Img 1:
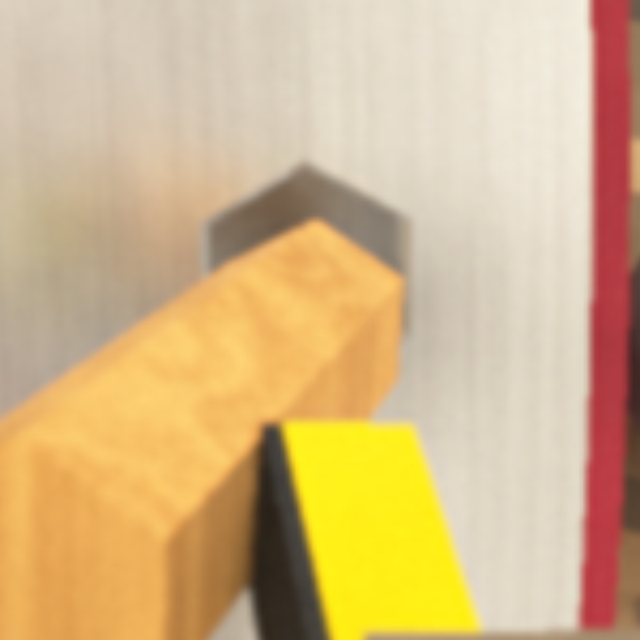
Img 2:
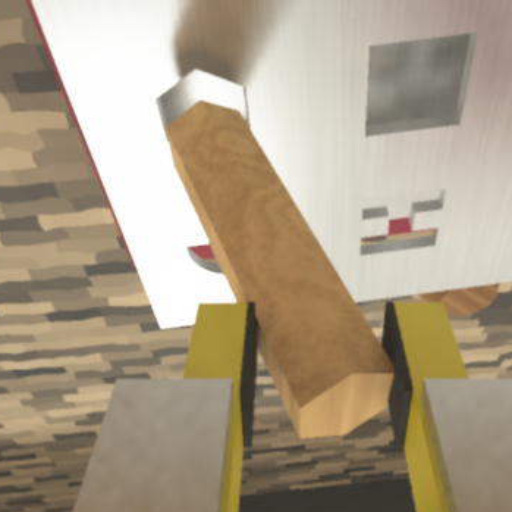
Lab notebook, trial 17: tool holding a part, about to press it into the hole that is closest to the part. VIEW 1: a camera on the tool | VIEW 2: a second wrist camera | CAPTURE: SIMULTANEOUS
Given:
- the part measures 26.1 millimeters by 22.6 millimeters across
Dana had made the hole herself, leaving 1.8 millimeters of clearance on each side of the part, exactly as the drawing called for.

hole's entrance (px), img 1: (307, 280)
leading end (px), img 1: (312, 321)
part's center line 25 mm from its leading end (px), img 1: (265, 367)
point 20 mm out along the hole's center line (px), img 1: (314, 307)
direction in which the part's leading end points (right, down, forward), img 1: [0.38, -0.33, 0.87]
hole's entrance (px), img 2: (204, 115)
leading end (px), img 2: (205, 138)
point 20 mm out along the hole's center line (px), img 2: (207, 157)
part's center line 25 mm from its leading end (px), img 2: (232, 189)
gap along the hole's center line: 14.7 mm
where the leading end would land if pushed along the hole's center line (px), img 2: (203, 107)
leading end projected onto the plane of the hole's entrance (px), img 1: (307, 300)
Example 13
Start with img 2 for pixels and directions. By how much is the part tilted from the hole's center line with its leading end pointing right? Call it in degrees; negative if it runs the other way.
-15.2
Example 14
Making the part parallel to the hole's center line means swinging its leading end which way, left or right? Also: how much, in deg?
15.2 degrees right
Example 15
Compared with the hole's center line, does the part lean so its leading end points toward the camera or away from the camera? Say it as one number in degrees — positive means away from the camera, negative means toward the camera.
+2.9
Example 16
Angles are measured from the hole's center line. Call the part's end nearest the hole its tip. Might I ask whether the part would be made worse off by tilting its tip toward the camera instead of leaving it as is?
No
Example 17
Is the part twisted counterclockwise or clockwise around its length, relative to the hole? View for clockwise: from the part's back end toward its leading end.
clockwise
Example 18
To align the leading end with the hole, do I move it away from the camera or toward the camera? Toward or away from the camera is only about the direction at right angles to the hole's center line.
away
